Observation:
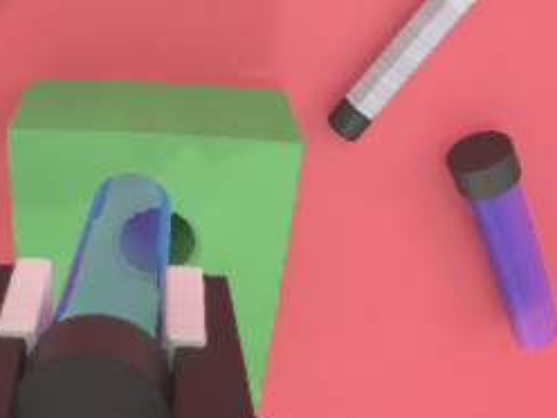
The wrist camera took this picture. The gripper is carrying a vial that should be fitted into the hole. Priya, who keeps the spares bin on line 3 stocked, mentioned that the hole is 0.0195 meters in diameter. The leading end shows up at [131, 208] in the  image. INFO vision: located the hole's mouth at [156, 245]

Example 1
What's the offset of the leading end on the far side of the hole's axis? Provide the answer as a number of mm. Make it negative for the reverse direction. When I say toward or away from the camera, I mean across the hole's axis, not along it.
-22

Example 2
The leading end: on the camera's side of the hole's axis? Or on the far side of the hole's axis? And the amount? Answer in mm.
camera's side, 22 mm

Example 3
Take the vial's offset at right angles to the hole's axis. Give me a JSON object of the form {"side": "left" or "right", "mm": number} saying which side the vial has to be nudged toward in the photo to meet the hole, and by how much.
{"side": "right", "mm": 6}

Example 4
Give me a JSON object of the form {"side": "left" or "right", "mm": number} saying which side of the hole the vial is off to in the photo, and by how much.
{"side": "left", "mm": 6}

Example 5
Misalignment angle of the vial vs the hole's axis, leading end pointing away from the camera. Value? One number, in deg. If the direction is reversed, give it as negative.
8

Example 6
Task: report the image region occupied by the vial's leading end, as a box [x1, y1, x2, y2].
[96, 175, 167, 241]

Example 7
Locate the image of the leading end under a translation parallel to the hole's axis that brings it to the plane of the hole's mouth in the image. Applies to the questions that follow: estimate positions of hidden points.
[135, 166]

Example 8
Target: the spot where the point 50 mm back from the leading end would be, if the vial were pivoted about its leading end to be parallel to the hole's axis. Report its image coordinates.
[117, 362]

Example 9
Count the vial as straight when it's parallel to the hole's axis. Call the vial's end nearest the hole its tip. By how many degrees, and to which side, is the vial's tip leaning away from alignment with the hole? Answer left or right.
2 degrees, right

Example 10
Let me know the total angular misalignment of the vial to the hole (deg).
8°
